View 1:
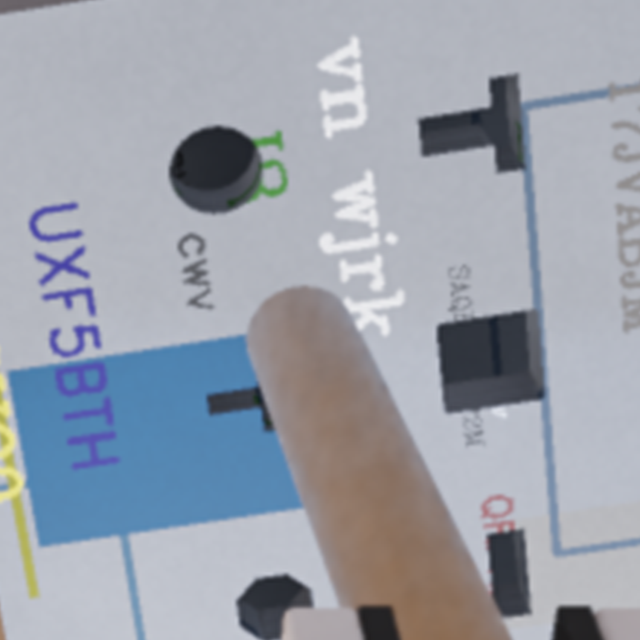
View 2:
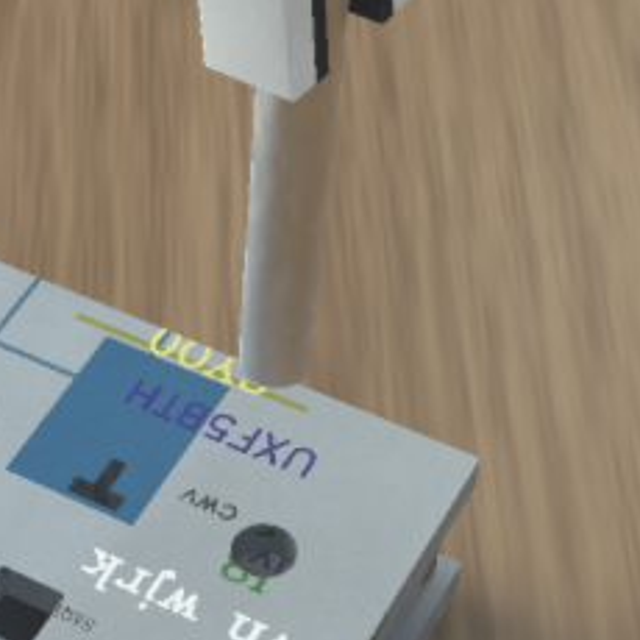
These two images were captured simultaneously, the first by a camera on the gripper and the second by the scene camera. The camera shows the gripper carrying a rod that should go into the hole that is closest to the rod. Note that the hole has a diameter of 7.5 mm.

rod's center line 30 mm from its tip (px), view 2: (292, 152)
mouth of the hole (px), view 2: (264, 550)
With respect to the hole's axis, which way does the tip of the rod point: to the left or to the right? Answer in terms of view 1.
left
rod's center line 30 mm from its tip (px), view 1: (391, 549)
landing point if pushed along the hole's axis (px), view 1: (240, 154)
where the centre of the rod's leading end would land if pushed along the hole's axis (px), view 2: (263, 567)
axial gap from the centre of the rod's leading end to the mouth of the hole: 34 mm
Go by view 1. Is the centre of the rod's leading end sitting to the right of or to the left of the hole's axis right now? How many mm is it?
right, 2 mm
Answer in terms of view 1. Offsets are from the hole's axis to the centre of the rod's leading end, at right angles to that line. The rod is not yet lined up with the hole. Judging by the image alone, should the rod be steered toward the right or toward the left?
Toward the left
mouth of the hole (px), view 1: (216, 170)
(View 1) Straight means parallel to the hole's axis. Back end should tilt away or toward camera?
away
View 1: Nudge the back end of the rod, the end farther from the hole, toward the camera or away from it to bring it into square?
Away from it
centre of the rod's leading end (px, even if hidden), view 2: (273, 365)
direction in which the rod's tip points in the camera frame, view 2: [0.04, 0.56, 0.82]
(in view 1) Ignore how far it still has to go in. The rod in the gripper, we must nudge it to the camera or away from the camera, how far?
Away from the camera, 1 mm.
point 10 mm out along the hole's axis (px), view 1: (229, 215)
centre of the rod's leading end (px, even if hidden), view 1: (299, 331)
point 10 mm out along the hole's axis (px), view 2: (267, 496)
